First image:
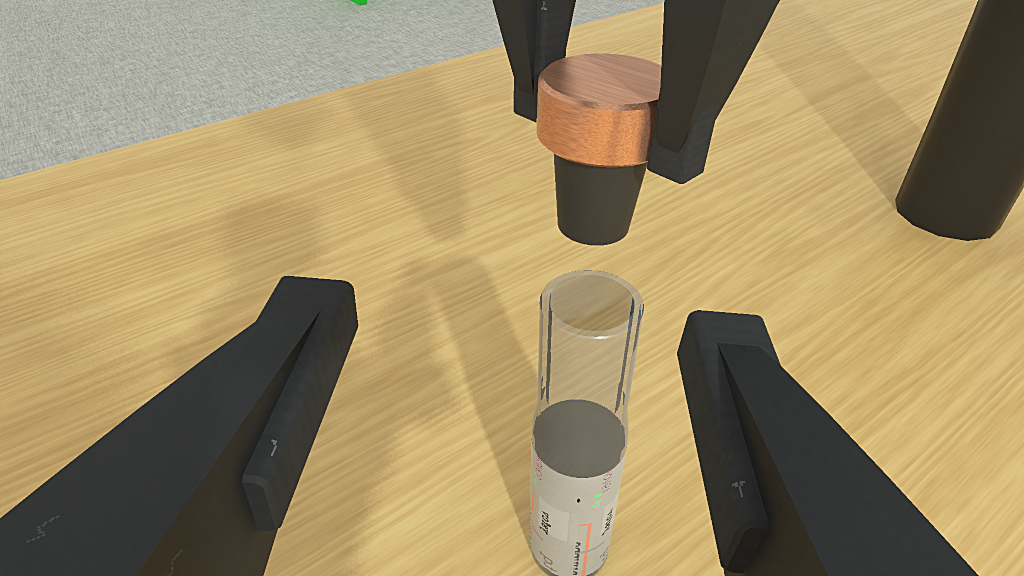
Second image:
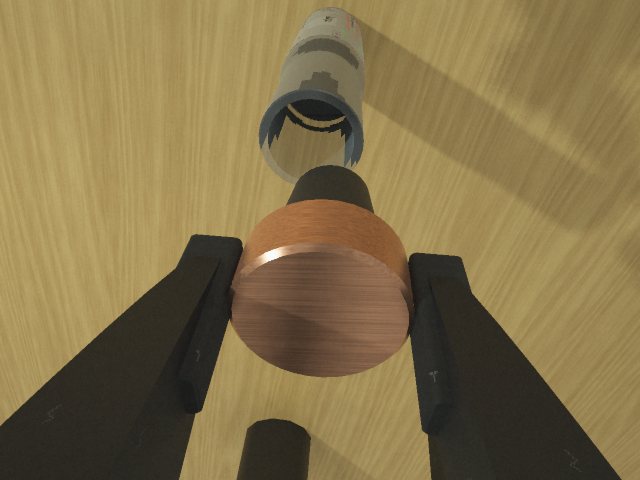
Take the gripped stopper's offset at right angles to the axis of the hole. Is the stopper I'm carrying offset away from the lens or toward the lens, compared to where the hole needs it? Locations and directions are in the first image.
It's offset away from the lens.
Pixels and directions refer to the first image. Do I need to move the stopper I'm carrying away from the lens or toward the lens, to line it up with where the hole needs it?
I need to move it toward the lens.
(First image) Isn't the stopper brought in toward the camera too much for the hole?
No
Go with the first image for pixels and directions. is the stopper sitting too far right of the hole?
no
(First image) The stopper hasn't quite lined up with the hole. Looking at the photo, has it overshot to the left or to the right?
It has overshot to the left.
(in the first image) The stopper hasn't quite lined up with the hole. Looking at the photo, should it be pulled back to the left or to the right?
It should be pulled back to the right.
